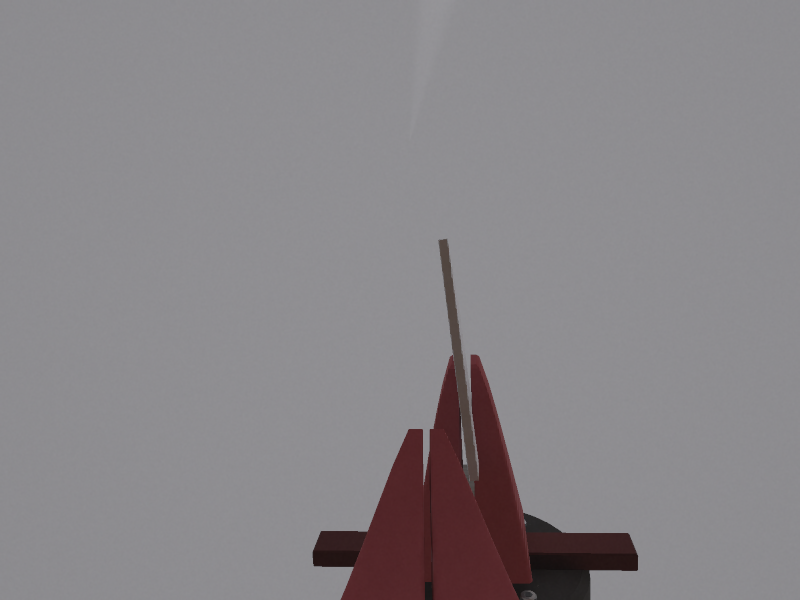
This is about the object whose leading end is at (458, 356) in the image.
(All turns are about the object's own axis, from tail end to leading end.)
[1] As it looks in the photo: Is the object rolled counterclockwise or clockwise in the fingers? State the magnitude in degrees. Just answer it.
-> 6° counterclockwise

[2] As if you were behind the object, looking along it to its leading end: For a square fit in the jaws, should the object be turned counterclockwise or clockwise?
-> counterclockwise

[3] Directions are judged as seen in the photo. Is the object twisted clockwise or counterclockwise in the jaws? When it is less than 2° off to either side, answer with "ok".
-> counterclockwise
